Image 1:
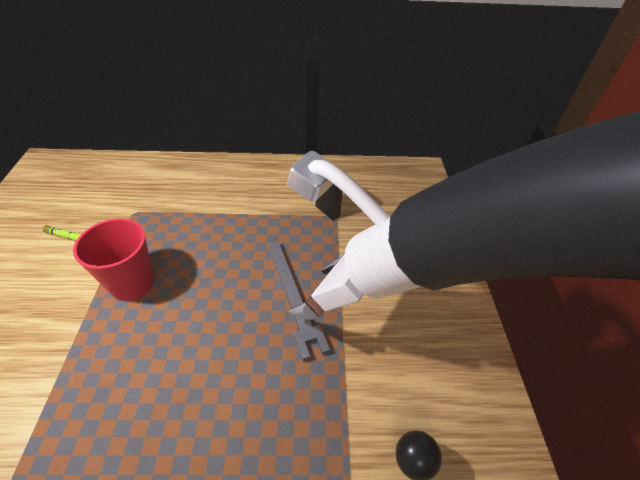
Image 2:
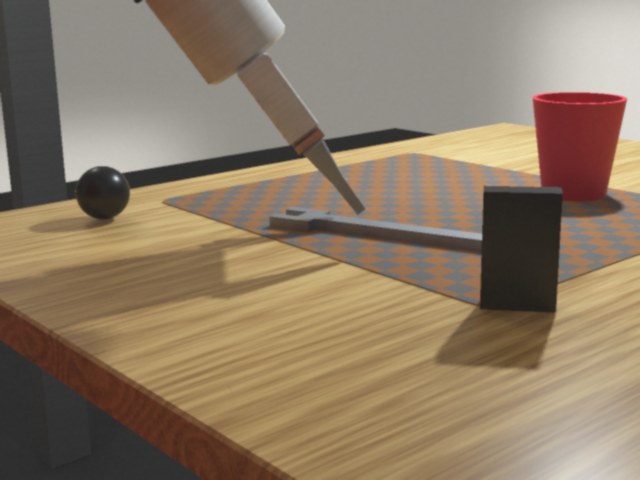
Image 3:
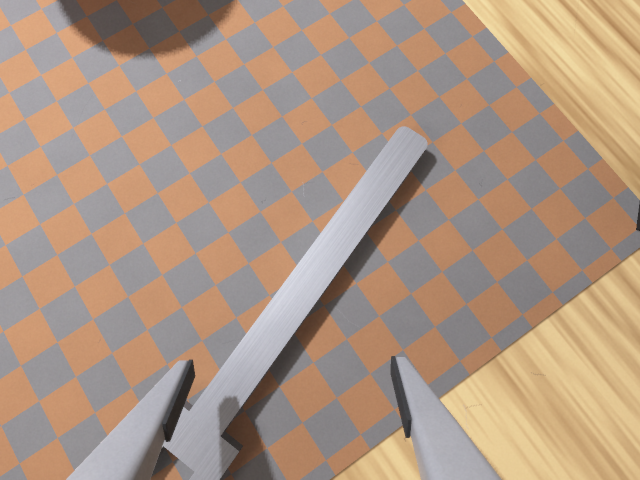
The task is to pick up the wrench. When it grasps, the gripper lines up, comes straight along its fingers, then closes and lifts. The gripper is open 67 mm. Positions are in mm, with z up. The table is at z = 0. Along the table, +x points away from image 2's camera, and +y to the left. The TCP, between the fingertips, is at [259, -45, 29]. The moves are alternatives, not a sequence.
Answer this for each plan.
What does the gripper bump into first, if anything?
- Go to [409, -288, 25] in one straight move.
The cup
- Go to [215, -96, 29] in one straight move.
Nothing
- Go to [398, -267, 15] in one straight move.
The cup
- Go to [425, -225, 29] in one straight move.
The cup
